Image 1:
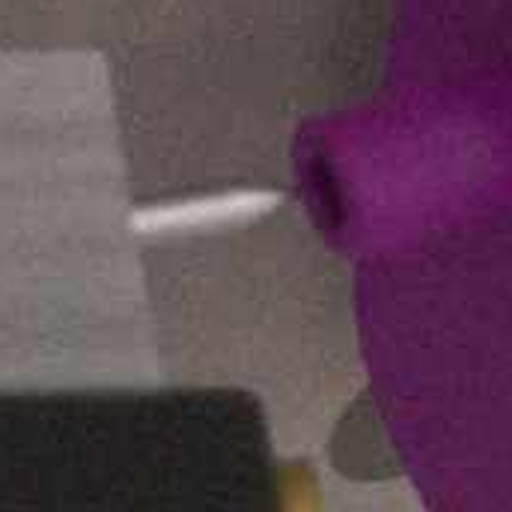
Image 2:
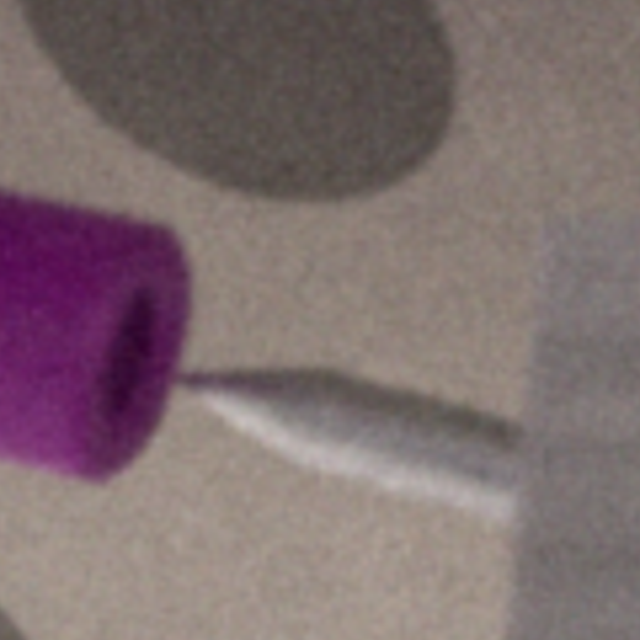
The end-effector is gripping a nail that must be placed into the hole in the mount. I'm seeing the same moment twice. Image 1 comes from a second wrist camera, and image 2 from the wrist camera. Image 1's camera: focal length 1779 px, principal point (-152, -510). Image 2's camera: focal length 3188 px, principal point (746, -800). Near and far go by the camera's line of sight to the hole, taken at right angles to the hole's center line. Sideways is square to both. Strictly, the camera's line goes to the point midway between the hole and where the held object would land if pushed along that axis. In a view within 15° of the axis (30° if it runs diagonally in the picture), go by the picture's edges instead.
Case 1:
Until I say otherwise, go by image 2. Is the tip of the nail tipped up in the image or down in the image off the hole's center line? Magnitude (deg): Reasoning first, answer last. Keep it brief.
Tip at (182, 377)
10 mm back along its center line: (456, 456)
If it were straight, that would be at (452, 440)
The difference has a component of 15.4 px down in the image
At about 31.97 px/mm, that's 15.4 / 31.97 = 0.5 mm
Its rear end leans asin(0.5 / 10) = 3° that way, so its tip points up in the image
Answer: up, 3°
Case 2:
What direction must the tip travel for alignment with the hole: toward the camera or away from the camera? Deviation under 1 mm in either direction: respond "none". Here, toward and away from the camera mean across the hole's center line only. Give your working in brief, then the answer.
Image 2: tip at (182, 377), hole at (141, 354)
Image 1: tip at (301, 192), hole at (321, 190)
Let g be the gap along the axis, d the offset away from image 2's camera, and s the offset downward in image 2
s ≈ 0.4 mm
In image 2 it looks 1.6 mm out along the axis: 0.93 g + 0.38 d = 1.6
In image 1 it looks -0.2 mm across the axis (down is positive): -0.95 d + 0.33 s = -0.2
Solving: g = 1.6 mm, d = 0.3 mm
Answer: none
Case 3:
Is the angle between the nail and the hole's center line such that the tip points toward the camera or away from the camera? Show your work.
Tip at (182, 377)
10 mm back along its center line: (456, 456)
If it were straight, that would be at (452, 440)
The difference has a component of 8.8 px away from the camera
At about 8.52 px/mm, that's 8.8 / 8.52 = 1.0 mm
Its rear end leans asin(1.0 / 10) = 6° that way, so its tip points toward the camera
Answer: toward
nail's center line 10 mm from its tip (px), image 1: (154, 219)
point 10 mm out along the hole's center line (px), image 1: (176, 231)
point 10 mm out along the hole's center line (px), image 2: (410, 416)
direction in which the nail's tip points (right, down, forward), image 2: [-0.96, -0.20, 0.19]
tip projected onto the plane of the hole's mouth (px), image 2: (141, 368)
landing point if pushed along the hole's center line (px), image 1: (323, 186)
